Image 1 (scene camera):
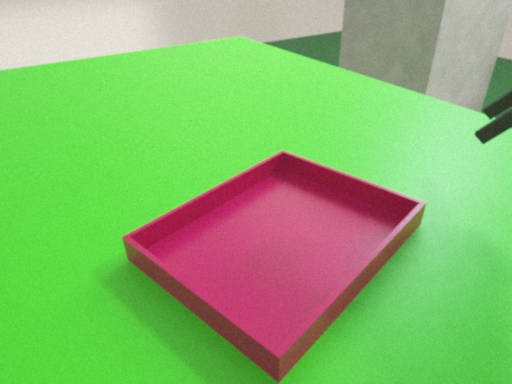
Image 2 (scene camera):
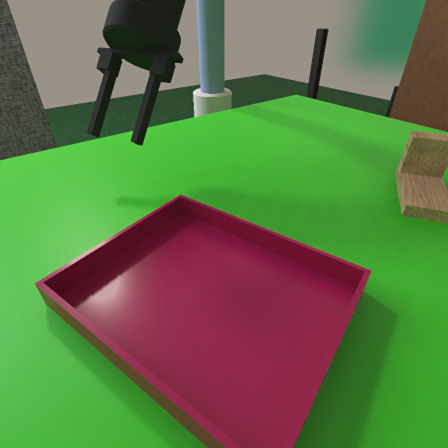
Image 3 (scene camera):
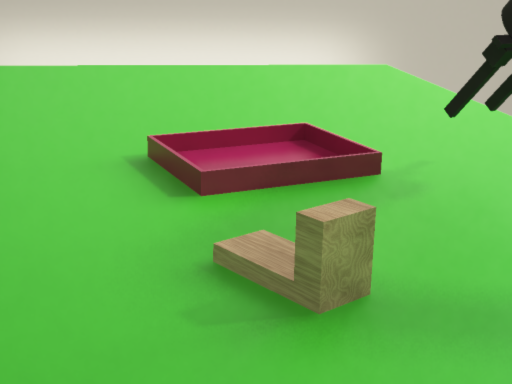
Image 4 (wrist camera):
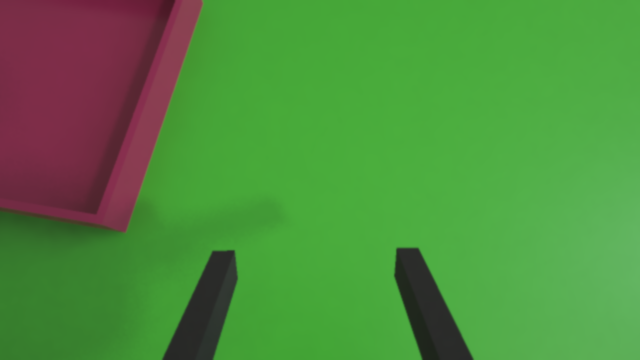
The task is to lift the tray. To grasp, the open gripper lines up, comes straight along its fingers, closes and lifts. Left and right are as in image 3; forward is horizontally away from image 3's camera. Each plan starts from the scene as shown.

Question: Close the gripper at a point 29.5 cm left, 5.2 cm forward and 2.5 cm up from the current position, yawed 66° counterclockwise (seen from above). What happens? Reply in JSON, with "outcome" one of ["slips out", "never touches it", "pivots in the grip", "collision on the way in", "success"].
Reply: {"outcome": "never touches it"}

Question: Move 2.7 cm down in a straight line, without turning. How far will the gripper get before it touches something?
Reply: All the way

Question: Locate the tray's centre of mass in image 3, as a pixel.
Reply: (260, 159)

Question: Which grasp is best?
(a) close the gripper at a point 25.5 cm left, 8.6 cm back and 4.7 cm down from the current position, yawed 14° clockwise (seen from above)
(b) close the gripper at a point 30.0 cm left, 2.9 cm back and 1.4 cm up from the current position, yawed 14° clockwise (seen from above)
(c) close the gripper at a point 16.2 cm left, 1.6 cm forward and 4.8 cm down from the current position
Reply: (a)

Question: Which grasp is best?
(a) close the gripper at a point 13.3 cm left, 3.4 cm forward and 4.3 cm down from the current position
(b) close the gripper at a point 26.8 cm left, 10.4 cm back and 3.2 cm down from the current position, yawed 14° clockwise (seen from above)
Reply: (a)

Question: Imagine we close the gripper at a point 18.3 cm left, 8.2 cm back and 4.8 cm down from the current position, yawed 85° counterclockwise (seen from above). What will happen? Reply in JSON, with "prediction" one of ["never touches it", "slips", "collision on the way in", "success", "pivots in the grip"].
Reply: {"prediction": "success"}
